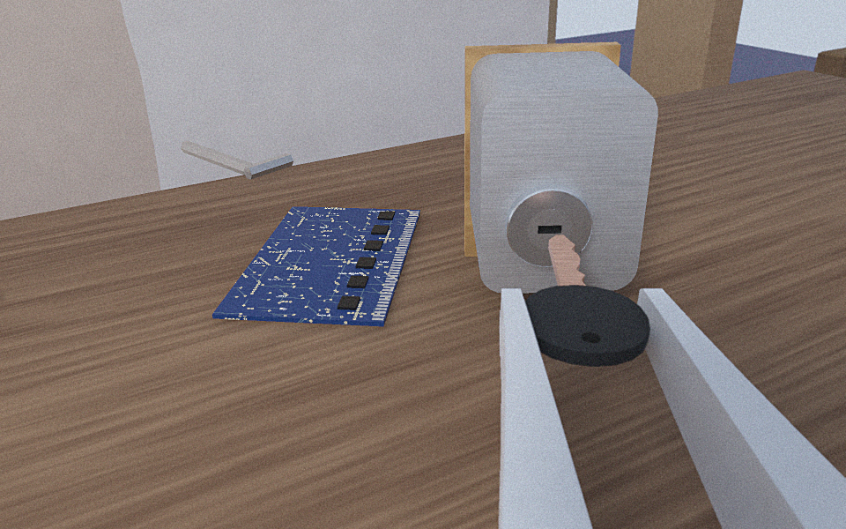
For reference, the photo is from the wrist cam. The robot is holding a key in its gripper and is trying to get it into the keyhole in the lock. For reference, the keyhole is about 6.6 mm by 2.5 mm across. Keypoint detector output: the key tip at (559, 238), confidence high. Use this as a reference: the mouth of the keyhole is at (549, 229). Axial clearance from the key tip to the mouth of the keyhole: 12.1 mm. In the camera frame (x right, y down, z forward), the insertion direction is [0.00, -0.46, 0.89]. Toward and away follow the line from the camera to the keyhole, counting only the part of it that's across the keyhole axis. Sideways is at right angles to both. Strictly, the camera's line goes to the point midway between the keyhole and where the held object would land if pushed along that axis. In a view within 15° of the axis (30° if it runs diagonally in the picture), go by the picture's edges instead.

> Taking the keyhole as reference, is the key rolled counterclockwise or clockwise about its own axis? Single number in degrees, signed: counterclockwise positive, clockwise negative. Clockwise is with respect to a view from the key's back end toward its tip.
-1

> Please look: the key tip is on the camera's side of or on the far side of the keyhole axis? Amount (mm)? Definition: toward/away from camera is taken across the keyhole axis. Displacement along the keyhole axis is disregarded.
2.4 mm to the camera's side

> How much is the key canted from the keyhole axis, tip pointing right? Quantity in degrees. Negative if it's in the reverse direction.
3

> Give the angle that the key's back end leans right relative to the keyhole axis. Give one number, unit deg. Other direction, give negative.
-3

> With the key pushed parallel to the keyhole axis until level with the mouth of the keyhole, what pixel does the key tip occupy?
(552, 220)

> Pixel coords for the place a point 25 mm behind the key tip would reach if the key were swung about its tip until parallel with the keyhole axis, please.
(578, 285)
